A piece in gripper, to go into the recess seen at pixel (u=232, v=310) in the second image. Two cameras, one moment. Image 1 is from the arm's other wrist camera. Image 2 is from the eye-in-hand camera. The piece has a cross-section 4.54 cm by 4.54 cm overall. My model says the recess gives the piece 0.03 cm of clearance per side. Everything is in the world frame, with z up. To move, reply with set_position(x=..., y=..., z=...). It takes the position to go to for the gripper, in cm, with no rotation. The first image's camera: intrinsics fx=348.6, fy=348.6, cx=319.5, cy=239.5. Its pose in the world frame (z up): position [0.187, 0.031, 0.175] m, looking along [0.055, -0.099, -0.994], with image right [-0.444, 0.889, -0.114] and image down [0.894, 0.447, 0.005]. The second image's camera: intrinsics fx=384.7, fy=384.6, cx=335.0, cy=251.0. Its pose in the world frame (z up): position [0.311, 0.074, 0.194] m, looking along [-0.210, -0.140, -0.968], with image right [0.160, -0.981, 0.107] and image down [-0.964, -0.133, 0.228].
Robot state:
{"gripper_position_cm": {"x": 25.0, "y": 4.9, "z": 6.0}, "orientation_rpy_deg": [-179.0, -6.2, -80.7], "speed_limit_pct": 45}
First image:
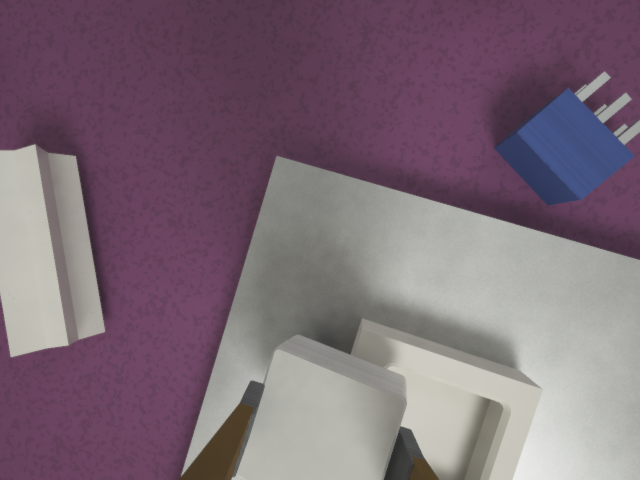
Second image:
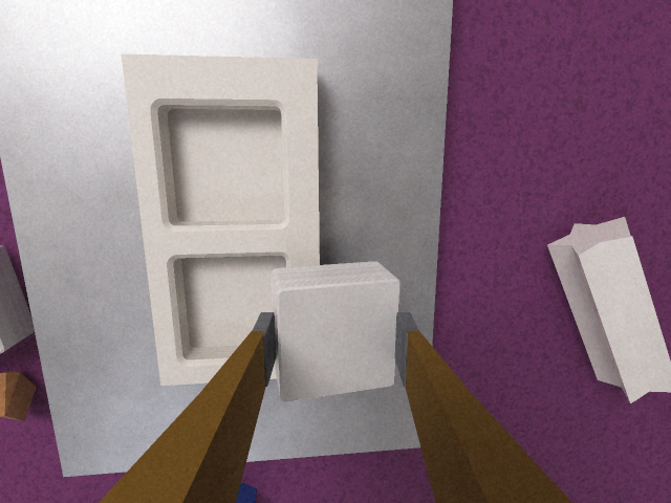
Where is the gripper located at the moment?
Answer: {"x": 25.0, "y": 4.9, "z": 6.0}
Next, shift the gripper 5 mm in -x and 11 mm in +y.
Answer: set_position(x=24.5, y=6.0, z=6.0)
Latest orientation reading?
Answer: [-179.0, -6.2, -80.7]
